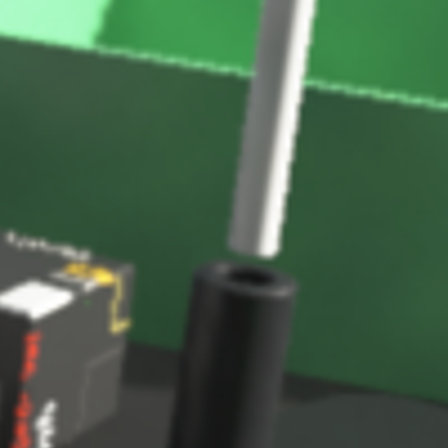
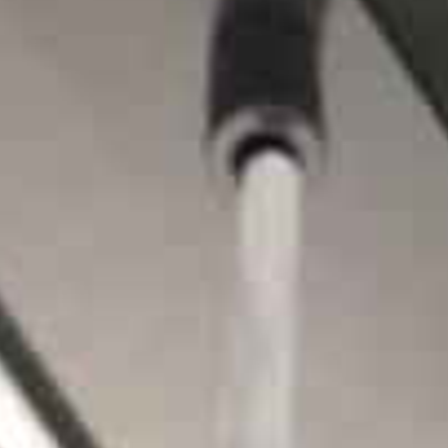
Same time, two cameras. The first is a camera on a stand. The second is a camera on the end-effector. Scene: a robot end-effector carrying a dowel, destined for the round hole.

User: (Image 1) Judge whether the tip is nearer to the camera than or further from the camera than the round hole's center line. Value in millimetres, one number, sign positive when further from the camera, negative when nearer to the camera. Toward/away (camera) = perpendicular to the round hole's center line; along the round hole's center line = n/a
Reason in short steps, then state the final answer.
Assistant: Image 1: tip at [251, 247], round hole at [245, 275]
Image 2: tip at [271, 178], round hole at [265, 160]
Let g be the gap along the axis, d the offset away from image 1's camera, and s the offset to the right in image 1
s ≈ 0.1 mm
In image 1 it looks 3.4 mm out along the axis: 0.96 g + 0.28 d = 3.4
In image 2 it looks 0.6 mm across the axis (right is positive): 0.93 d - 0.38 s = 0.6
Solving: g = 3.3 mm, d = 0.7 mm
Answer: 0.7
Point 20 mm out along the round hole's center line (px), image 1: [271, 112]
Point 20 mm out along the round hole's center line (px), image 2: [266, 255]
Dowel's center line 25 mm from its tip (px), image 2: [264, 297]
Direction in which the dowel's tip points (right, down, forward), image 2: [0.04, -0.45, 0.89]
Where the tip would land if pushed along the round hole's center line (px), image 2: [271, 164]
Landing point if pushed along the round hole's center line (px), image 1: [247, 274]
